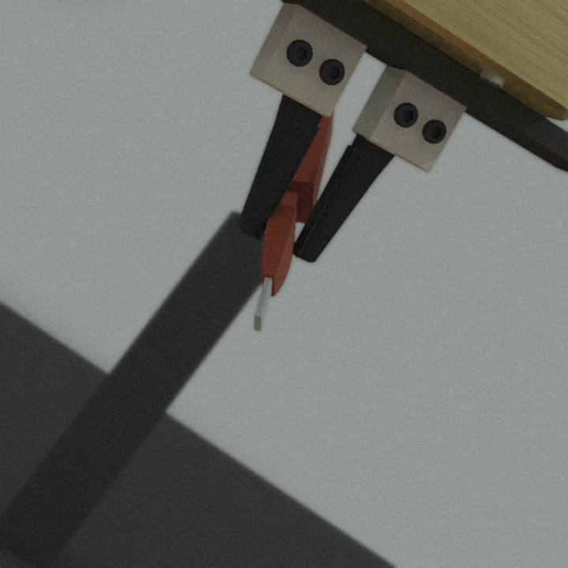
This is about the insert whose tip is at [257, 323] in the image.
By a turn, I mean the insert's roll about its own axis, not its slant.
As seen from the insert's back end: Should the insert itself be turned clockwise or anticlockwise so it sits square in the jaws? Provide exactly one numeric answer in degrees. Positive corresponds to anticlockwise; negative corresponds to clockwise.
32
